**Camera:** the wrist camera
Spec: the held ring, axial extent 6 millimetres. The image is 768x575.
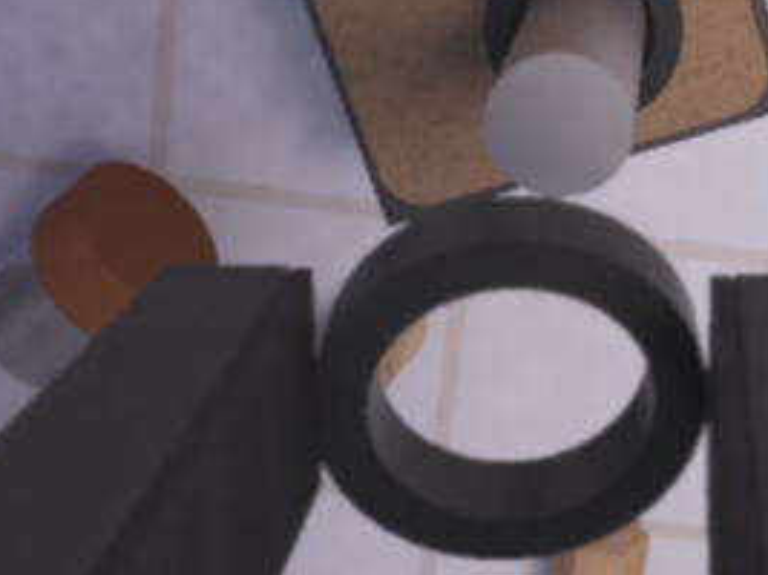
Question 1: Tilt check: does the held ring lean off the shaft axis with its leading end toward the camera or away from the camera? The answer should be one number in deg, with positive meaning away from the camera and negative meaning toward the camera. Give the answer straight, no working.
-8.1

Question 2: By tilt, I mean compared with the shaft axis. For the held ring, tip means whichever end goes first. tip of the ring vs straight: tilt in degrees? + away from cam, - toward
-8.1°

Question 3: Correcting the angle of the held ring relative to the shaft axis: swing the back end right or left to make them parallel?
Left

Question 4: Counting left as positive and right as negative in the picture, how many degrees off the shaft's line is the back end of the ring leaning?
-8.6°

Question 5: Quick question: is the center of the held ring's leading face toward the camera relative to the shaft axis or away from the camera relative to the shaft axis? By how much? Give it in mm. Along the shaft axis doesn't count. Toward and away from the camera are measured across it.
0 mm

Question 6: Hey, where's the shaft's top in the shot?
(558,126)

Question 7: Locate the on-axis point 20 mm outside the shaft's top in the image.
(538,201)

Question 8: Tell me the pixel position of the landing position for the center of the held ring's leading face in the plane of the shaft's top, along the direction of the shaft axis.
(567,132)
